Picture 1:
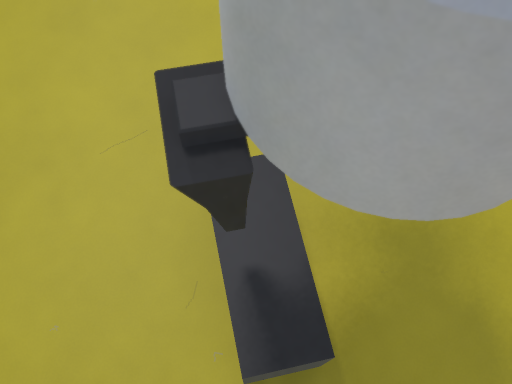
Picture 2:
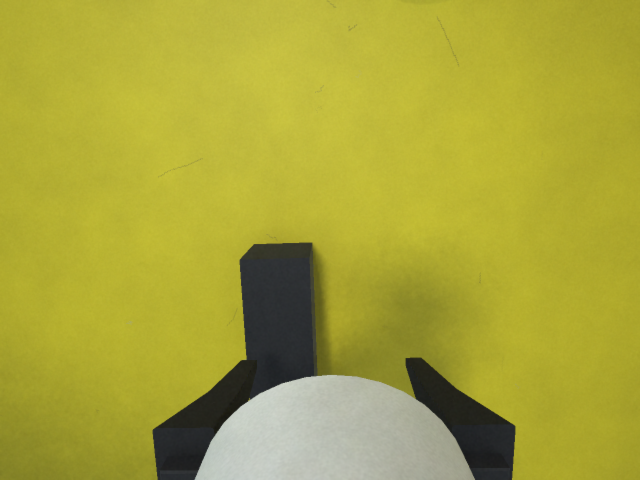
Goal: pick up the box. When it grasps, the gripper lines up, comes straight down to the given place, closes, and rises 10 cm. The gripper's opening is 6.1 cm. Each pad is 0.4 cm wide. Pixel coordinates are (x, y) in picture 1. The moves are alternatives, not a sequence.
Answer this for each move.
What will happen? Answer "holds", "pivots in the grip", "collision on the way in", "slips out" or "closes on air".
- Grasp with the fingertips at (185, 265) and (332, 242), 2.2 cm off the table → holds
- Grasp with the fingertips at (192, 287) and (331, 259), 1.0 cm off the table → holds
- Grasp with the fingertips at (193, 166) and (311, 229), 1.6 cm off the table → slips out
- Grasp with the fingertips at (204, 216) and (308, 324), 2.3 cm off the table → collision on the way in
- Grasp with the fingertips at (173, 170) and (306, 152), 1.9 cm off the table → closes on air
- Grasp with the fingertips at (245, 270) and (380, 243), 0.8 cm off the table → collision on the way in
